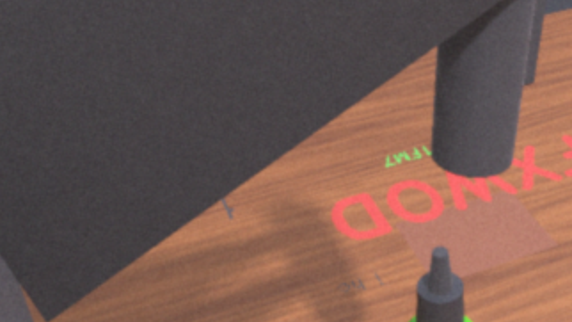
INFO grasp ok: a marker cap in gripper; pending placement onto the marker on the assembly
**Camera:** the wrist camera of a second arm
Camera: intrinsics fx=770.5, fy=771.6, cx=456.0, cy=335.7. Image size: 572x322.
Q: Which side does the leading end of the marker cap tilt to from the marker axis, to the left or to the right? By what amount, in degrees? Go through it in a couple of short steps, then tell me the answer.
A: Leading end at [471, 157]
20 mm back along its center line: [484, 30]
If it were straight, that would be at [476, 36]
The difference has a component of 8.2 px to the right
At about 7.14 px/mm, that's 8.2 / 7.14 = 1.1 mm
Its back end leans asin(1.1 / 20) = 3° that way, so its leading end points to the left
So: 3° left
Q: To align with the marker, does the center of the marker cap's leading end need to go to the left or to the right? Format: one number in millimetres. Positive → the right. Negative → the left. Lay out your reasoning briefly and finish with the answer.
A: Leading end at [471, 157], marker at [440, 251]
Gap along the axis ≈ 24.8 mm
Pushed straight on, it lands at [467, 271]
Its miss has a component of 27.2 px to the right
Scale that way ≈ 5.41 px/mm
Offset = 27.2 / 5.41 = 5.0 mm
So: -5.0
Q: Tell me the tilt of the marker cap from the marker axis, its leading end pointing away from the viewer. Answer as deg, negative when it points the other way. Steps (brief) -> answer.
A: Leading end at [471, 157]
20 mm back along its center line: [484, 30]
If it were straight, that would be at [476, 36]
The difference has a component of 7.1 px away from the viewer
At about 3.46 px/mm, that's 7.1 / 3.46 = 2.1 mm
Its back end leans asin(2.1 / 20) = 6° that way, so its leading end points toward the viewer
So: -6
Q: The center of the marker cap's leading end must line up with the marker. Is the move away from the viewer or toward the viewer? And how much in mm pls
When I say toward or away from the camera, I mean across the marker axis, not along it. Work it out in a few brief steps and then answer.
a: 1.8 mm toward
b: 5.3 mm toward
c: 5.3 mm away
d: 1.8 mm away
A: Leading end at [471, 157], marker at [440, 251]
Gap along the axis ≈ 24.8 mm
Pushed straight on, it lands at [467, 271]
Its miss has a component of 19.4 px toward the viewer
Scale that way ≈ 3.69 px/mm
Offset = 19.4 / 3.69 = 5.3 mm
So: c
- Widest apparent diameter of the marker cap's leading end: 82 px
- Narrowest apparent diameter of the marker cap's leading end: 41 px
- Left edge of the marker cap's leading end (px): [430, 154]
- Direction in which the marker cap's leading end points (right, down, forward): [-0.08, 0.74, 0.67]
